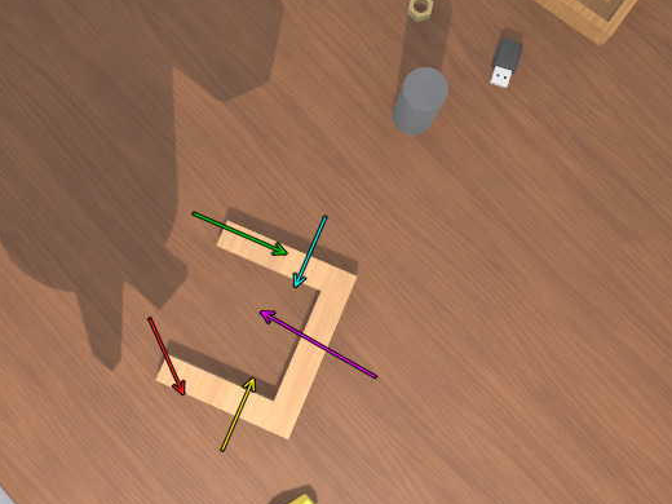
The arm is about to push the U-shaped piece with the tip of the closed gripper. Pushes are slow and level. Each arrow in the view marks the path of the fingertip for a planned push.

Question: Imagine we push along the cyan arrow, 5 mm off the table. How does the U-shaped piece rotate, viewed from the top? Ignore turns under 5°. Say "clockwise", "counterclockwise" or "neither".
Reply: neither
